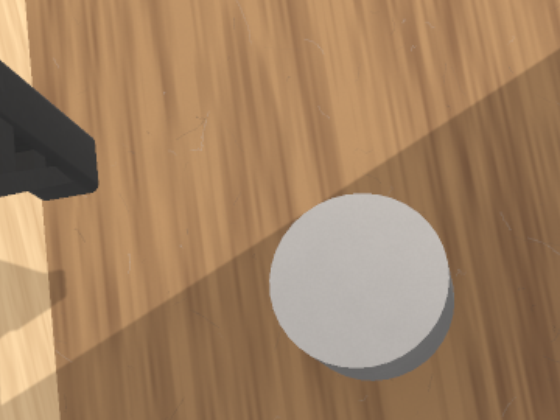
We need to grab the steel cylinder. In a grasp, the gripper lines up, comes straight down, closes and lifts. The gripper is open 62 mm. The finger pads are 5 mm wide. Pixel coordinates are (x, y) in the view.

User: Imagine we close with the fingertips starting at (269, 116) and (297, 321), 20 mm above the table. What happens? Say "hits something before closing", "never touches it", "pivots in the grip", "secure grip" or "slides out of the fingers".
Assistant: hits something before closing
